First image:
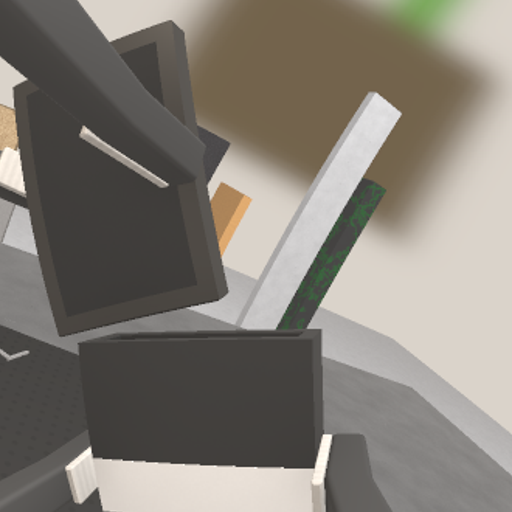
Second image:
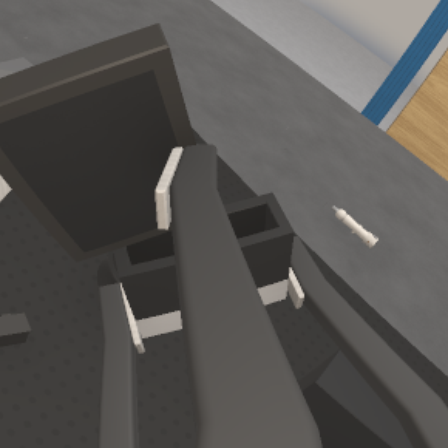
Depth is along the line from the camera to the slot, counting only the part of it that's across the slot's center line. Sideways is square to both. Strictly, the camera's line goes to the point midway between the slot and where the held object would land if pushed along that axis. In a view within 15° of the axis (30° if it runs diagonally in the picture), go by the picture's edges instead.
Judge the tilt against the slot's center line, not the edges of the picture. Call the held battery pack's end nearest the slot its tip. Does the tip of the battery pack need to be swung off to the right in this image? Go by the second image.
No.
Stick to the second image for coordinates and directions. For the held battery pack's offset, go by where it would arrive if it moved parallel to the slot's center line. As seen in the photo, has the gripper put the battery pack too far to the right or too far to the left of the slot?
It has put it too far to the left.
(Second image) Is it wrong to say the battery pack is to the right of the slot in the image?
Yes
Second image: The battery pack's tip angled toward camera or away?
away
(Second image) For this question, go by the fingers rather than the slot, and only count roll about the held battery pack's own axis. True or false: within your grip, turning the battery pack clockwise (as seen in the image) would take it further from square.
False
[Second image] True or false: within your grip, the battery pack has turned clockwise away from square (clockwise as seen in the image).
False
